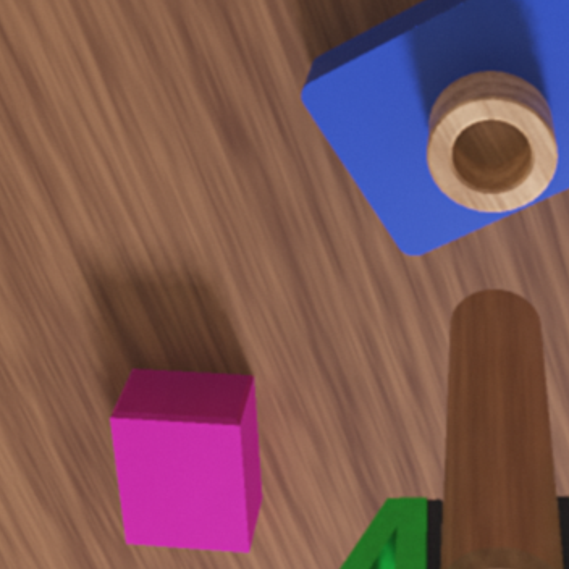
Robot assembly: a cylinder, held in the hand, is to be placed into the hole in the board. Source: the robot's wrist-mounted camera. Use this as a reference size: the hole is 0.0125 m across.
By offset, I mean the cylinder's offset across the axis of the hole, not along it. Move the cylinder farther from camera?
No
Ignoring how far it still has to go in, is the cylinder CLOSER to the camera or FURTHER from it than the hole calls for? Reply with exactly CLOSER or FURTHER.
FURTHER
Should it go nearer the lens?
Yes
